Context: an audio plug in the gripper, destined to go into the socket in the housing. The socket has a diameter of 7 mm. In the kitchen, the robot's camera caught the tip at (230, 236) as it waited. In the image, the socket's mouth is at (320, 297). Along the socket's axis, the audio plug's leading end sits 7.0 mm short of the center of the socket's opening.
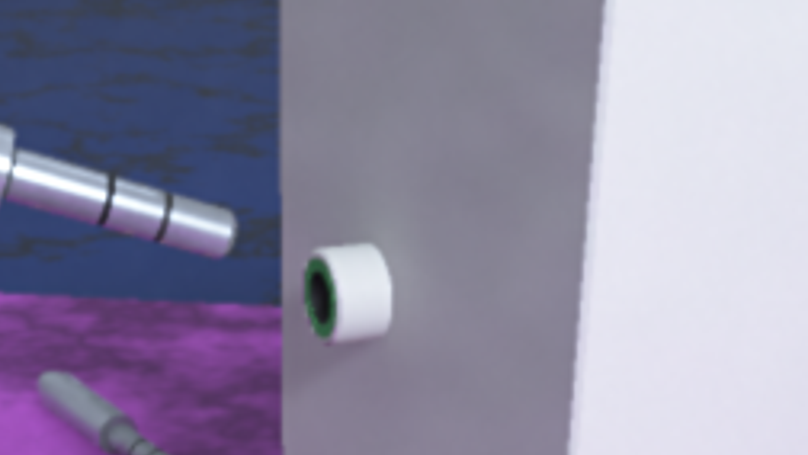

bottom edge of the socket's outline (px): (323, 325)
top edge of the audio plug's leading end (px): (234, 220)
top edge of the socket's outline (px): (316, 269)
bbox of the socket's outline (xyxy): [309, 270, 331, 325]
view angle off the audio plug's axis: 75°
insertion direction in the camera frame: [0.90, -0.19, 0.40]
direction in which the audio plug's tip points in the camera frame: [0.90, 0.18, 0.39]
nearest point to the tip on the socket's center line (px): (269, 304)
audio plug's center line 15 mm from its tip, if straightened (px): (120, 248)
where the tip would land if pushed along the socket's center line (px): (280, 231)
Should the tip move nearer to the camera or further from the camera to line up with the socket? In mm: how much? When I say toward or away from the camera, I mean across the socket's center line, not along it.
11 mm nearer
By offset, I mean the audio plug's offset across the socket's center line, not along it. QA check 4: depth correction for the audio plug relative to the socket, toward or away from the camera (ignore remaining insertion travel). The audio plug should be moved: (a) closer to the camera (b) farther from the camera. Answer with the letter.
a
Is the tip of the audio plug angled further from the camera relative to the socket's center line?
no
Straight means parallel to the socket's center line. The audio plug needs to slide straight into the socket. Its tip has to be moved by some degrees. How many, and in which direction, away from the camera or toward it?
4 degrees, away from the camera.
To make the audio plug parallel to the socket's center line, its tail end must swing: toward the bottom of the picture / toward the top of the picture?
down
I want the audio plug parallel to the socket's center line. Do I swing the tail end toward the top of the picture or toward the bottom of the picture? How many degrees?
21° down
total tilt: 21°
